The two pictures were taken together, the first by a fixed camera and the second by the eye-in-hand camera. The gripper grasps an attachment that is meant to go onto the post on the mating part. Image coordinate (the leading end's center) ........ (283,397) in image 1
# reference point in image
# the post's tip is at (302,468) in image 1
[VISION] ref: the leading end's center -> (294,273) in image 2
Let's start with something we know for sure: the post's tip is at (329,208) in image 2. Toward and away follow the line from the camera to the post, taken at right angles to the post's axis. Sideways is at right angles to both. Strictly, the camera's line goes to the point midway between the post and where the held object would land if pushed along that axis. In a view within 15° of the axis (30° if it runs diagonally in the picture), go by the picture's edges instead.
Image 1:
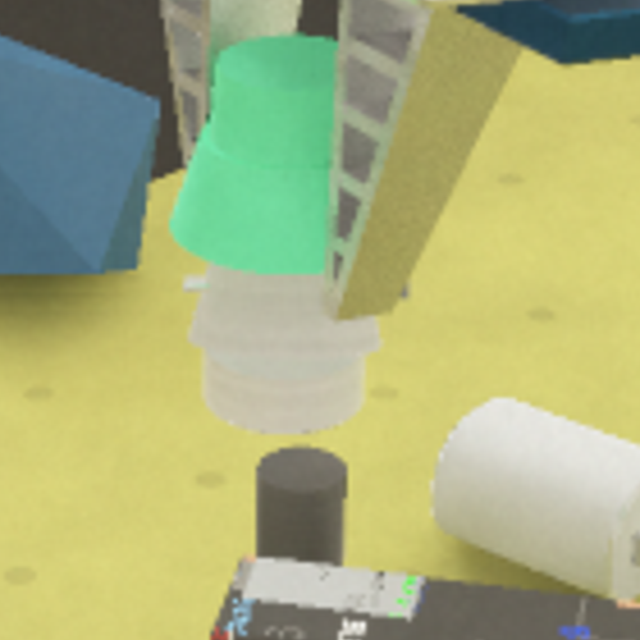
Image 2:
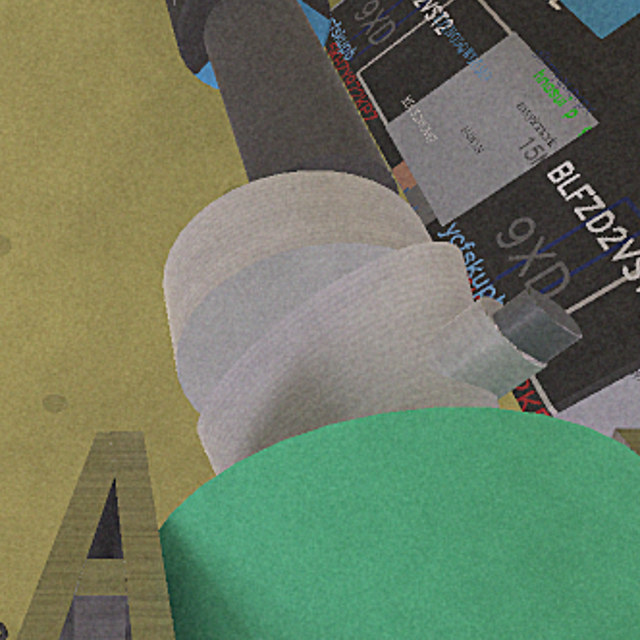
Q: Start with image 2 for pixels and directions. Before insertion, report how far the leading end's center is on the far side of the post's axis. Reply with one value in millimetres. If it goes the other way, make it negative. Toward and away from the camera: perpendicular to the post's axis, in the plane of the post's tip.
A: -2.4
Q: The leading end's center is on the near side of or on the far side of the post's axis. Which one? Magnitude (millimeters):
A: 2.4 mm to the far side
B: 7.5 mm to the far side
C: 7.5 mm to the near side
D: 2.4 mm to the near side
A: D
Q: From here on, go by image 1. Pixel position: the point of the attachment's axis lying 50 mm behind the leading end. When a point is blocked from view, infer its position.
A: (290,69)
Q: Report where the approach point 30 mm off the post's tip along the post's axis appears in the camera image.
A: (307,280)
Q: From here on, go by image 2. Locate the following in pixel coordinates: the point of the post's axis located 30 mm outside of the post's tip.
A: (450,491)
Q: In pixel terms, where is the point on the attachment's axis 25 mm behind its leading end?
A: (387,546)
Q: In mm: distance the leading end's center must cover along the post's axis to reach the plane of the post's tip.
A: 9.0 mm
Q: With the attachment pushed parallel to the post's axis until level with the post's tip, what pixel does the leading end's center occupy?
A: (271,207)
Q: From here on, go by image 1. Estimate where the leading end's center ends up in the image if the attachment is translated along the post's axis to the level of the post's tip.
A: (282,451)
